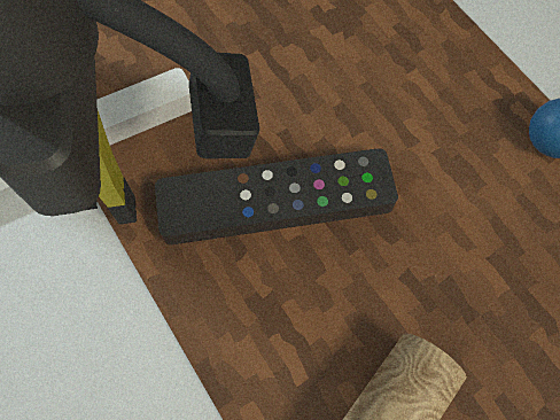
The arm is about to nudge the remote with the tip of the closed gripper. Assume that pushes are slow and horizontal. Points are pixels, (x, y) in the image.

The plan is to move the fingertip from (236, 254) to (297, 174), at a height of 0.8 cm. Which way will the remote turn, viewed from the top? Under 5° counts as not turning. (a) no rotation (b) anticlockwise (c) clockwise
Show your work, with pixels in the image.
In the image, it goes mostly up.
The center of mass is at (276, 196).
The push's line passes through the center of mass.
Pushing up, through the center of mass, slides it with almost no turn.
Answer: a
